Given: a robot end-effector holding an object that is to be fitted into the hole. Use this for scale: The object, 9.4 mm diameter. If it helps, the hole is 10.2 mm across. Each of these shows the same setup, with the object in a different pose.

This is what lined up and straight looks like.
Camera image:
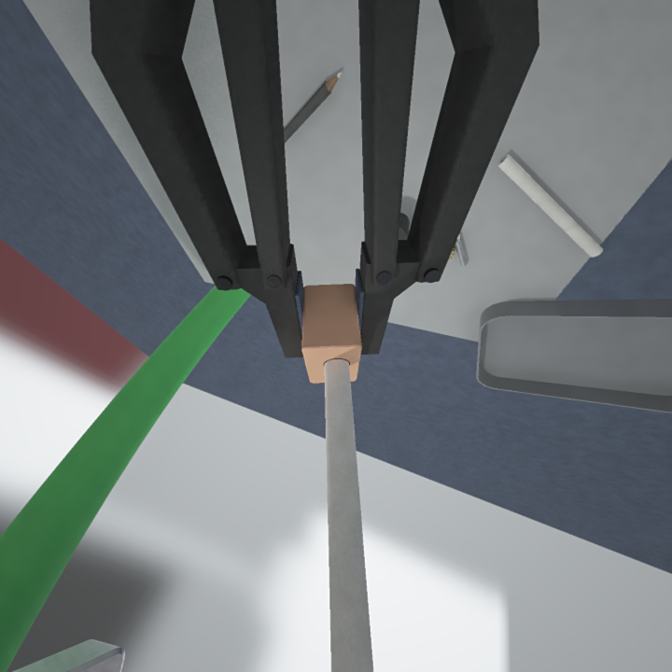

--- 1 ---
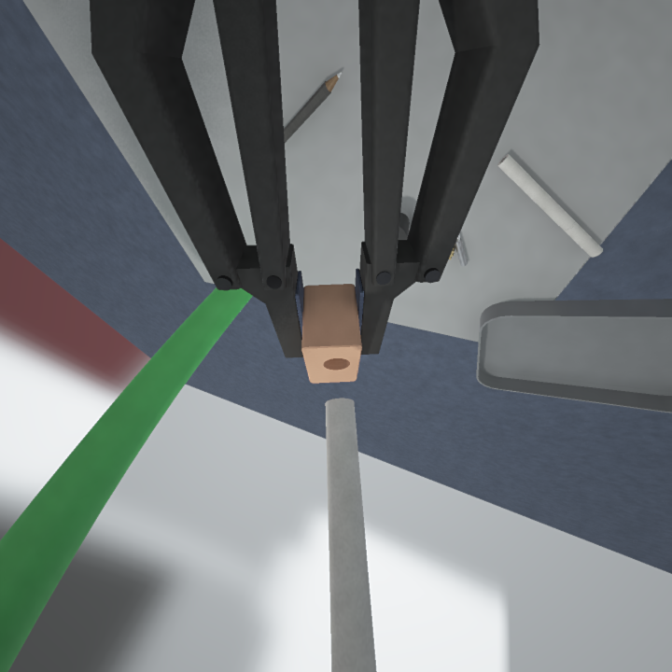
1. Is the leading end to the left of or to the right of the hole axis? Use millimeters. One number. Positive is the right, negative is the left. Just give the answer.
0.4
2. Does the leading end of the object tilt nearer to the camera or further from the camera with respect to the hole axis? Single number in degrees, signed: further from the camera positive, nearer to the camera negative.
0.0
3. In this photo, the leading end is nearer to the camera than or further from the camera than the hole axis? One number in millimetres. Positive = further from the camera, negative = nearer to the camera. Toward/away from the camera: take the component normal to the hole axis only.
-4.6
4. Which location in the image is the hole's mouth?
(336, 364)
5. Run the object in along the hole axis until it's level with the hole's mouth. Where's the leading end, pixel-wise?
(337, 358)

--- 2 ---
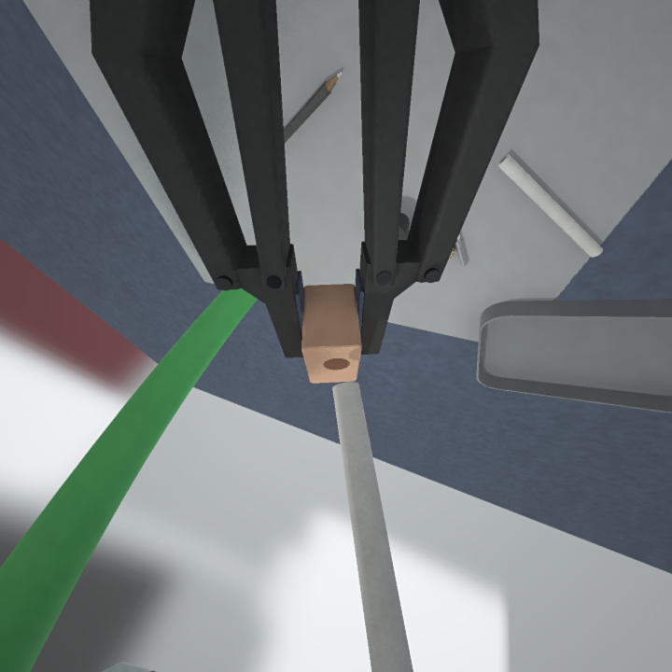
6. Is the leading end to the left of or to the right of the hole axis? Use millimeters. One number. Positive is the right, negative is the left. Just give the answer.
2.8
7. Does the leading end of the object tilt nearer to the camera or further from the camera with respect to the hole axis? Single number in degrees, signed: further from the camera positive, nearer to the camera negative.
-3.8
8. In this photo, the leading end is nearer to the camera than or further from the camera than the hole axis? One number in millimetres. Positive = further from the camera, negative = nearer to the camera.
-1.5
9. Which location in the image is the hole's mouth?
(336, 364)
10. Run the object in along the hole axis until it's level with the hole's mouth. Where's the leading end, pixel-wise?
(344, 362)

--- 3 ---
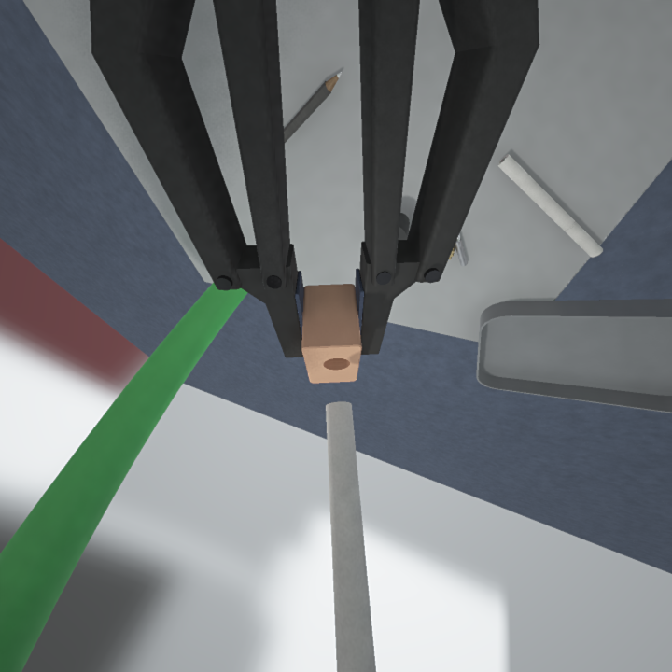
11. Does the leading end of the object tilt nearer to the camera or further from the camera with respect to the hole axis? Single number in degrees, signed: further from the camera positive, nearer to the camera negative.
-2.3
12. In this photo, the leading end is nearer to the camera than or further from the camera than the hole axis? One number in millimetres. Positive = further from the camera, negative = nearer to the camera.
4.5
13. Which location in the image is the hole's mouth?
(336, 364)
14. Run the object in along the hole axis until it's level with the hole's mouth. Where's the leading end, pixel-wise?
(336, 369)

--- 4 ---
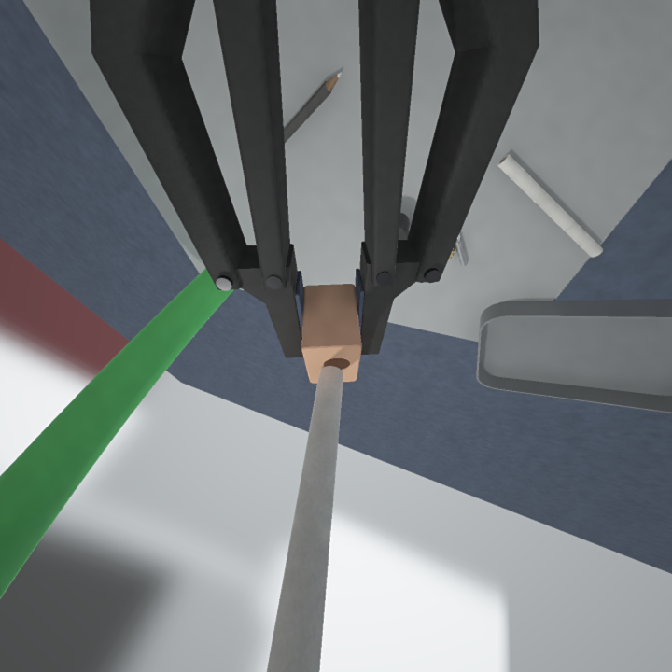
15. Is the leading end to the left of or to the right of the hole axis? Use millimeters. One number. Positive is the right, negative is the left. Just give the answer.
-2.2
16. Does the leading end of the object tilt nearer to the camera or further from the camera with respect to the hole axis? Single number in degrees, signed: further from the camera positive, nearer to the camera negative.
17.0
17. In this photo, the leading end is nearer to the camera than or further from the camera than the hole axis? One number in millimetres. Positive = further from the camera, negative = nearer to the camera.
4.0
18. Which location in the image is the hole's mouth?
(336, 364)
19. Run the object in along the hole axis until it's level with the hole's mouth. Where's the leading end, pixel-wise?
(331, 369)

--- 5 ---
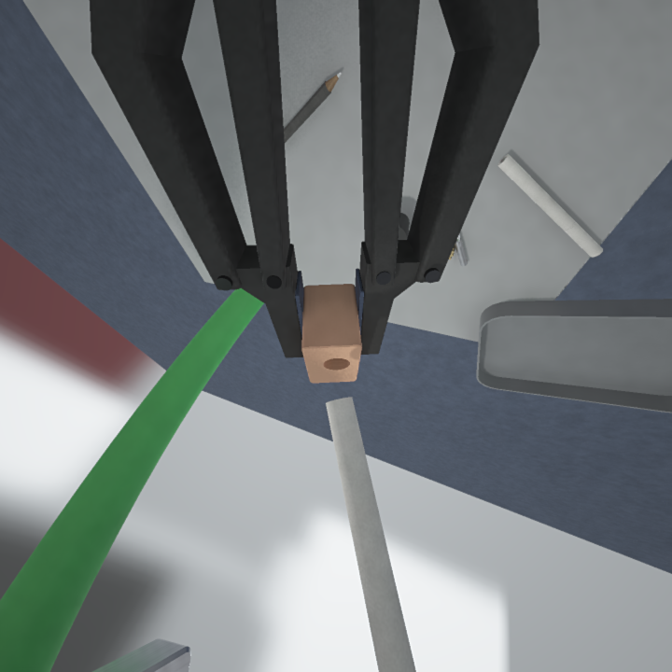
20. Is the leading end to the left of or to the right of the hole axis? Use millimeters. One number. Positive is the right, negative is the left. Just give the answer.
0.2
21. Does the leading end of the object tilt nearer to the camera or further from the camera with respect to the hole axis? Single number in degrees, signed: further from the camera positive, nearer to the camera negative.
-11.7
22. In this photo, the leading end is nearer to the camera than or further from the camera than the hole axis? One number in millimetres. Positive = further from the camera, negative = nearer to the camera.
0.0
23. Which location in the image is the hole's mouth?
(336, 364)
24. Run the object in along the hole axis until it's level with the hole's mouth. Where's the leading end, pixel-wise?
(337, 364)

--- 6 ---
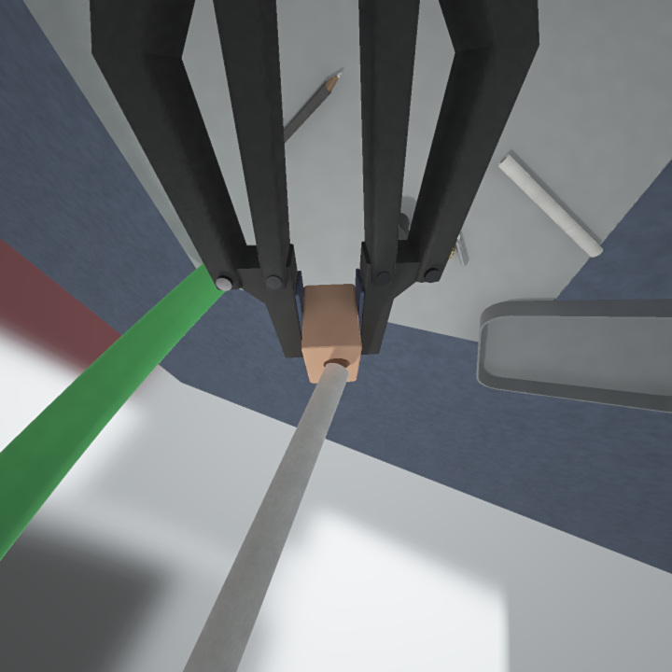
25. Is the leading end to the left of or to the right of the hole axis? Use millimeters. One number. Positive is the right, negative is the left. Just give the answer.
0.0
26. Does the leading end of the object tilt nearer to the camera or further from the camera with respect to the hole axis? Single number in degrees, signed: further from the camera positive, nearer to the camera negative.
10.6
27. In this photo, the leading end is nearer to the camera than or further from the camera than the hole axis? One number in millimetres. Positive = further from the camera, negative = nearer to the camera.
0.0
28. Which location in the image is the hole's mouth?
(336, 364)
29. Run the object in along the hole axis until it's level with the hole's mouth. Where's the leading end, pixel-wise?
(336, 364)

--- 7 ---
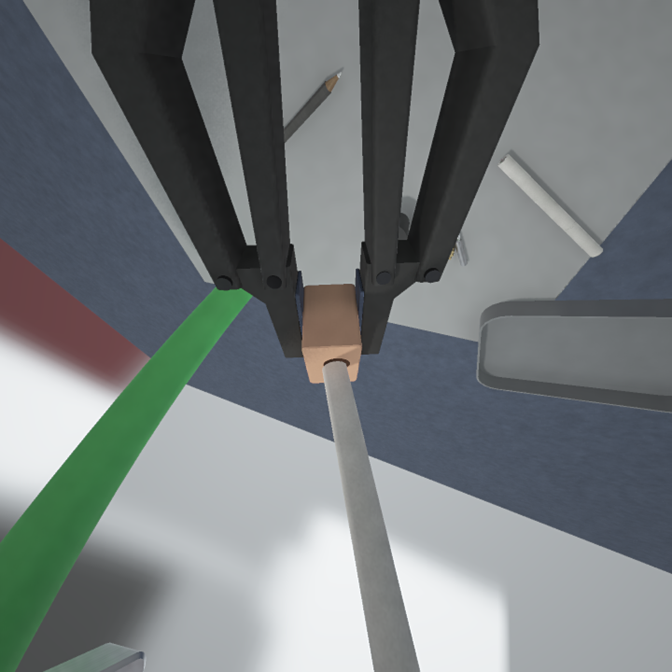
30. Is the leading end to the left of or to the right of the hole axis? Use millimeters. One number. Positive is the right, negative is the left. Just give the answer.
-1.0
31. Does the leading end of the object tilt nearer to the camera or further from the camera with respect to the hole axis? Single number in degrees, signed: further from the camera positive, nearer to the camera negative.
5.1
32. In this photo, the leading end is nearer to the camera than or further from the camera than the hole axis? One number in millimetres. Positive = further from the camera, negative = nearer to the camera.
1.2
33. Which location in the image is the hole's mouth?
(336, 364)
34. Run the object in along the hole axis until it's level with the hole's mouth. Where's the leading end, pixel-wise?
(334, 365)
